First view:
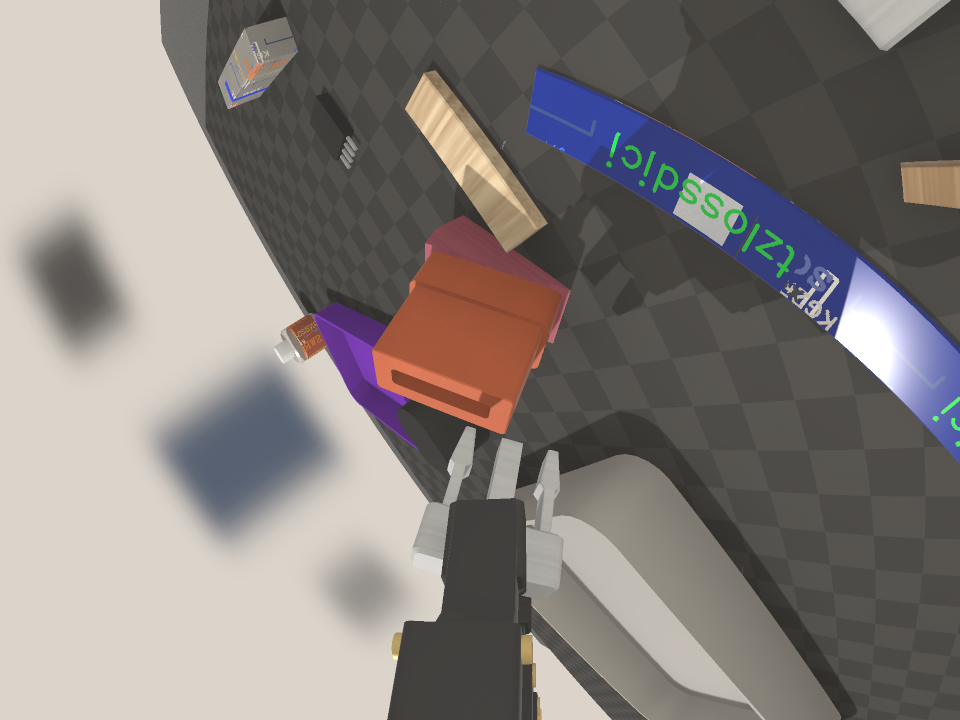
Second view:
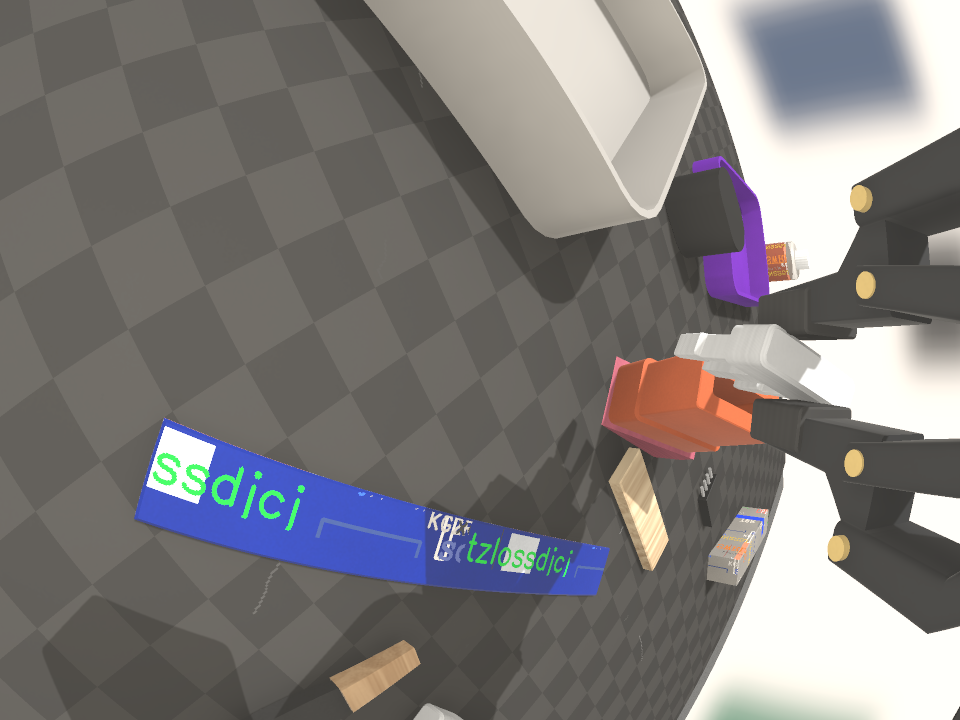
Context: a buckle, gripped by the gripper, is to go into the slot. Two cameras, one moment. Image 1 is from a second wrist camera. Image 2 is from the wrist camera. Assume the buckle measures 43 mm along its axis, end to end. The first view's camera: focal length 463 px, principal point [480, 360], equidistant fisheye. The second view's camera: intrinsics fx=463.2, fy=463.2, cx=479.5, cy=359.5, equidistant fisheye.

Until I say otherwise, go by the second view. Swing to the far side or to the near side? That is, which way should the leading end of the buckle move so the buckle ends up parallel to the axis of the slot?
near side

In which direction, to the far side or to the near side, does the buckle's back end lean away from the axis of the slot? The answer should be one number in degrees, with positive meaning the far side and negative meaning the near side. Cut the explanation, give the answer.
-15

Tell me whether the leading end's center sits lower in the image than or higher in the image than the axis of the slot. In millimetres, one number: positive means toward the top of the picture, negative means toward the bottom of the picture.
13.0

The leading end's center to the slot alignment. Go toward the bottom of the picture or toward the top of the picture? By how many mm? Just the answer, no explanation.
13.0 mm down

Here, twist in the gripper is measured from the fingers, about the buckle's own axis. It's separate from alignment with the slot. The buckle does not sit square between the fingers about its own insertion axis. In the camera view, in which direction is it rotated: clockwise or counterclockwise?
Clockwise

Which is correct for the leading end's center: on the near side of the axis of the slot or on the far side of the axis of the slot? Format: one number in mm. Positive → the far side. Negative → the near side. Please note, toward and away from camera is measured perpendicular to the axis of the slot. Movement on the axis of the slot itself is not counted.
-21.8

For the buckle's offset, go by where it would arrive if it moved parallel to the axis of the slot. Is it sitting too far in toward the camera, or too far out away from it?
Too far in toward the camera

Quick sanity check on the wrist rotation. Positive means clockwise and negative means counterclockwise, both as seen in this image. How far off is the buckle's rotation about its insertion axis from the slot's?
3°

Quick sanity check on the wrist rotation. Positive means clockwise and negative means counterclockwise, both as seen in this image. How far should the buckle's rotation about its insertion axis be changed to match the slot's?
-3°

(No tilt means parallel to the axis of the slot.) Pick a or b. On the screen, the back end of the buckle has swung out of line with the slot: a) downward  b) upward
a
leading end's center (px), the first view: [509, 446]
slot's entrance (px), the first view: [439, 394]
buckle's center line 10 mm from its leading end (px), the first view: [504, 472]
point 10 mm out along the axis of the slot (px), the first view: [425, 420]
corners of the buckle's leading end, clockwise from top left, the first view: [466, 425], [558, 452], [551, 466], [461, 440]
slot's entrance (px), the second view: [743, 398]
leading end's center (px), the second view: [712, 362]
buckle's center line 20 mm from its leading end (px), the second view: [753, 367]
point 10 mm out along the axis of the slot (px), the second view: [766, 394]
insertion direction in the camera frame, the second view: [-0.34, 0.18, 0.92]
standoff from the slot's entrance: 7.0 mm
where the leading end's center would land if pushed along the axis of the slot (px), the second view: [695, 366]
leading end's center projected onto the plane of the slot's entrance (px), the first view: [517, 427]

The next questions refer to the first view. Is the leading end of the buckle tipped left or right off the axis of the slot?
left

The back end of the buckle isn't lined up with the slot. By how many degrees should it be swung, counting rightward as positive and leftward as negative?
-6°
